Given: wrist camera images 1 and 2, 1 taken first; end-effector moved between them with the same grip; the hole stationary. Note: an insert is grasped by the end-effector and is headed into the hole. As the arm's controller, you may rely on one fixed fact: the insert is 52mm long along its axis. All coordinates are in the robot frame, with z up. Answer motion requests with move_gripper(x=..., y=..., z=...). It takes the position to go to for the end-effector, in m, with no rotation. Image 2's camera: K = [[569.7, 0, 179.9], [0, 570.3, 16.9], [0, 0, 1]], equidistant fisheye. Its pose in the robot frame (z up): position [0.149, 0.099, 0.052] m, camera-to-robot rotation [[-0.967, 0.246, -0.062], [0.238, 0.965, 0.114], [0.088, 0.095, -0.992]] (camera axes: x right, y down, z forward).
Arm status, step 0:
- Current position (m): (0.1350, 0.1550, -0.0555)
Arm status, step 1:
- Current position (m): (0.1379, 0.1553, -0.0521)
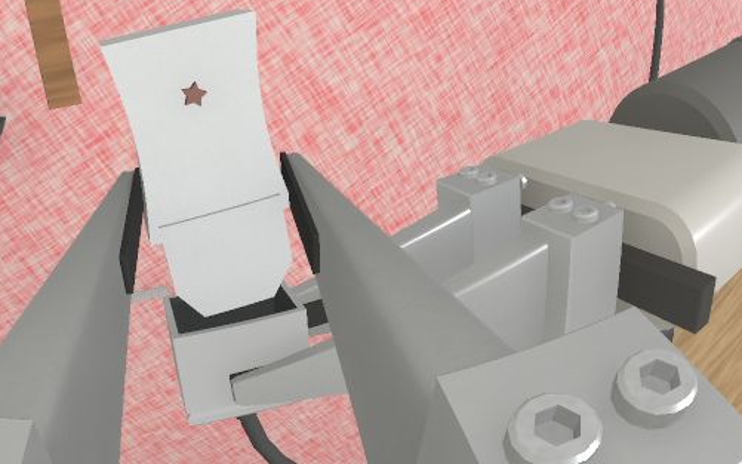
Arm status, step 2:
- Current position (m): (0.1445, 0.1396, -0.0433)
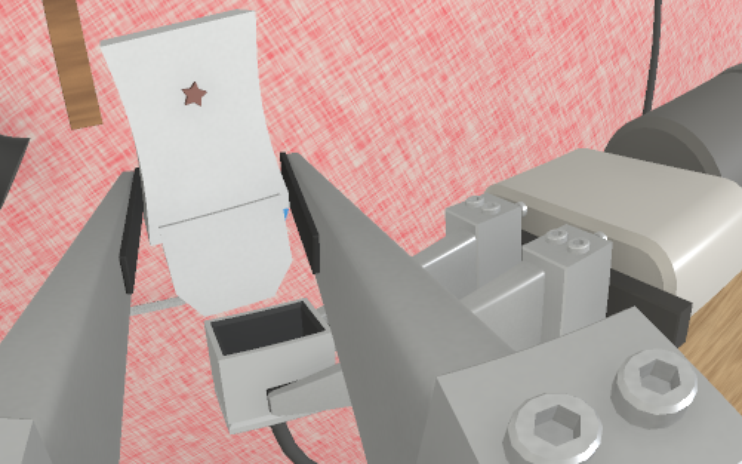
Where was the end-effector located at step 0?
(0.1350, 0.1550, -0.0555)
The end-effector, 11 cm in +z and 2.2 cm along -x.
move_gripper(x=0.1225, y=0.1396, z=0.0667)
